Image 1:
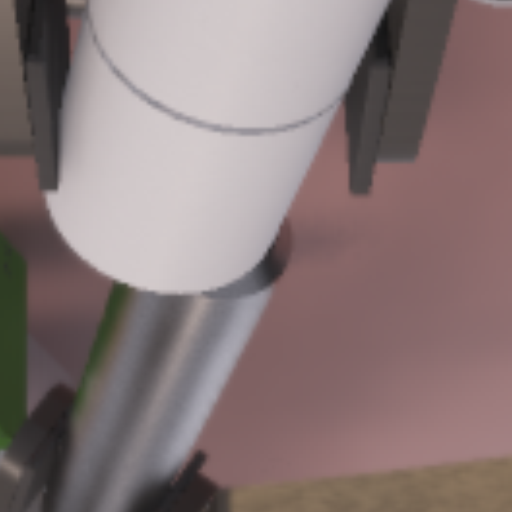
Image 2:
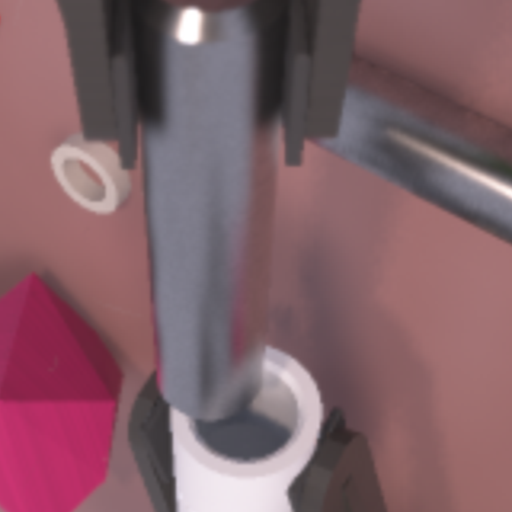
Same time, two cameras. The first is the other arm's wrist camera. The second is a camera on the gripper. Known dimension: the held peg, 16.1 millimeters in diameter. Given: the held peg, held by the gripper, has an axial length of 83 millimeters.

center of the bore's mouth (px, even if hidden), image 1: x=163, y=190
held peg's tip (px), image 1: x=219, y=218
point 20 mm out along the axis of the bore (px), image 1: x=124, y=296
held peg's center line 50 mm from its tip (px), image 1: x=132, y=426
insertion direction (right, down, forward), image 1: [0.22, -0.64, -0.74]
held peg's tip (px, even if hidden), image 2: x=209, y=379
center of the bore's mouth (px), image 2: x=246, y=409
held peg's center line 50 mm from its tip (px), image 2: x=209, y=176
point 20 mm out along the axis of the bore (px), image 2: x=249, y=348
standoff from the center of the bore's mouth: 3.6 mm
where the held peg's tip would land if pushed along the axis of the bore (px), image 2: x=209, y=390
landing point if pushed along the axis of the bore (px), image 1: x=228, y=198
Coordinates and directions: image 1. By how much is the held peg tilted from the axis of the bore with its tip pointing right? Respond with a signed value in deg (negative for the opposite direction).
0
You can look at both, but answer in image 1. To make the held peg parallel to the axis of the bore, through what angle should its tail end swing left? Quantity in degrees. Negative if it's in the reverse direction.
0
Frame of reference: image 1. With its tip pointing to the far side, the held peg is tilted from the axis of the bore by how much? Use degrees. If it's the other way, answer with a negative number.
-2
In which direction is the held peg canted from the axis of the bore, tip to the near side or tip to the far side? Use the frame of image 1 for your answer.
near side
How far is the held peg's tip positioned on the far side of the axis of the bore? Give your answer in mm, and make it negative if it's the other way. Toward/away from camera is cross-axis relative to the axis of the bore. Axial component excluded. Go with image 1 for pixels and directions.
2.1
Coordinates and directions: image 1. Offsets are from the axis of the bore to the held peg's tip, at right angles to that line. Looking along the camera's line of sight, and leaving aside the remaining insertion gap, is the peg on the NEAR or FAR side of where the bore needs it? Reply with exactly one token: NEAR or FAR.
FAR
